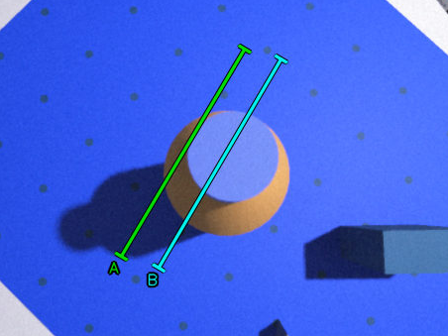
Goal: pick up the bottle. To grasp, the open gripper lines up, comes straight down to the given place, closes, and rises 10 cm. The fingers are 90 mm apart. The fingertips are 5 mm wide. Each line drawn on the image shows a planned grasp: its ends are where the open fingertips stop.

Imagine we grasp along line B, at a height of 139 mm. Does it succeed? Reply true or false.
true
